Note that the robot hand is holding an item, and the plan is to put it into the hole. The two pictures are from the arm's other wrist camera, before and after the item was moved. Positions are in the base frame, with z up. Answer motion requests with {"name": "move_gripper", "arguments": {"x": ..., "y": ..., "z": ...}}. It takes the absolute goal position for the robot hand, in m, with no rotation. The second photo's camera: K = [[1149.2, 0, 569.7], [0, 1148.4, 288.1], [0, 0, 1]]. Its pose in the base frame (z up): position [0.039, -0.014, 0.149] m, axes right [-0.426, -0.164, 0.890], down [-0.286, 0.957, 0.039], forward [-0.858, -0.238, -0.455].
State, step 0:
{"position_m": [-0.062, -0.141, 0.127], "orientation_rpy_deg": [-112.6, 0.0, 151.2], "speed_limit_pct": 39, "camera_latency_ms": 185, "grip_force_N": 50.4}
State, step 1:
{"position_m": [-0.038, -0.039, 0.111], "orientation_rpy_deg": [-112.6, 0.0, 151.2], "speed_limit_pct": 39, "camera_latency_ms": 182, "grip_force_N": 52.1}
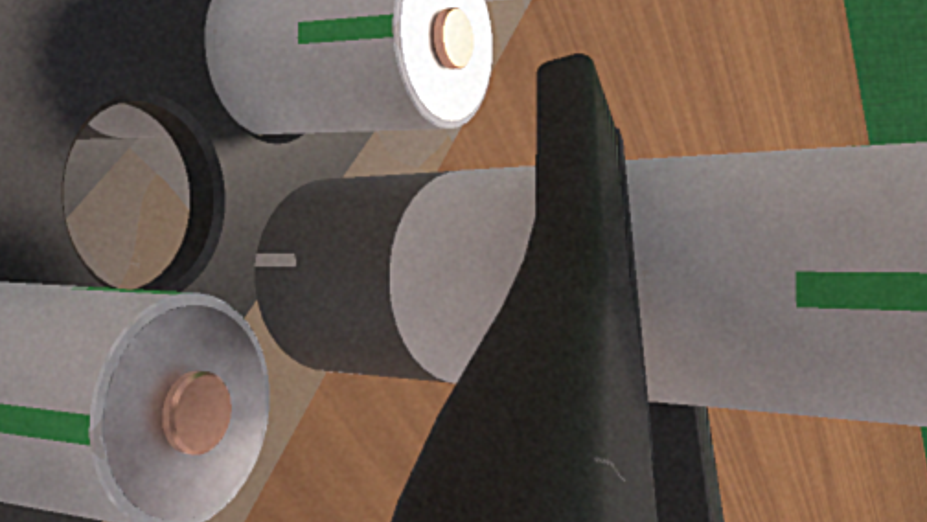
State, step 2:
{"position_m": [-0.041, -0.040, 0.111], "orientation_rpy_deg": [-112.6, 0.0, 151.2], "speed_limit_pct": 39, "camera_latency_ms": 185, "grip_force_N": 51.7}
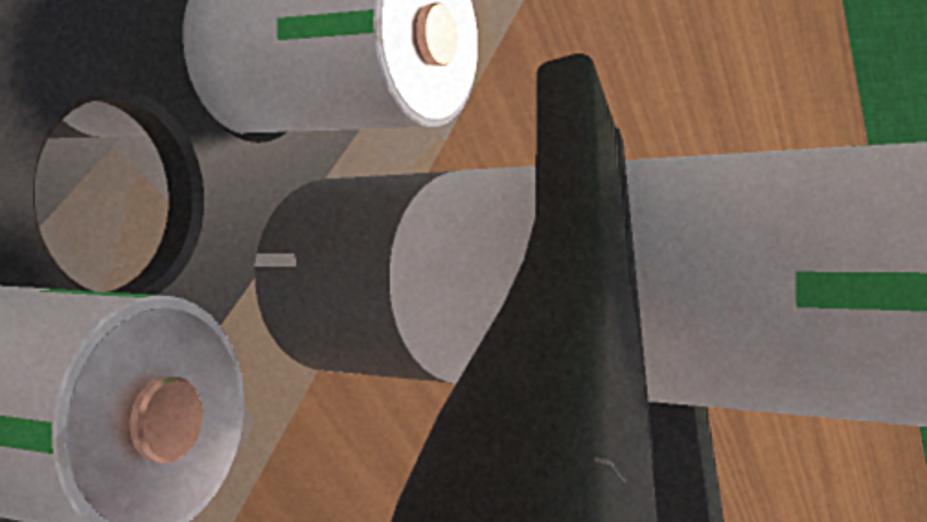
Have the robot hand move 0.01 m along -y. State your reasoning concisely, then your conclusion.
Now at [-0.041, -0.040, 0.111]
Move by [0.000, -0.010, 0.000]
x: -0.041 + 0.000 = -0.041
y: -0.040 - 0.010 = -0.050
z: 0.111 + 0.000 = 0.111
Answer: {"name": "move_gripper", "arguments": {"x": -0.041, "y": -0.050, "z": 0.111}}

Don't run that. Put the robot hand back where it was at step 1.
{"name": "move_gripper", "arguments": {"x": -0.038, "y": -0.039, "z": 0.111}}

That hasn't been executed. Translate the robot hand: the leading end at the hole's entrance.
{"name": "move_gripper", "arguments": {"x": -0.032, "y": -0.044, "z": 0.092}}
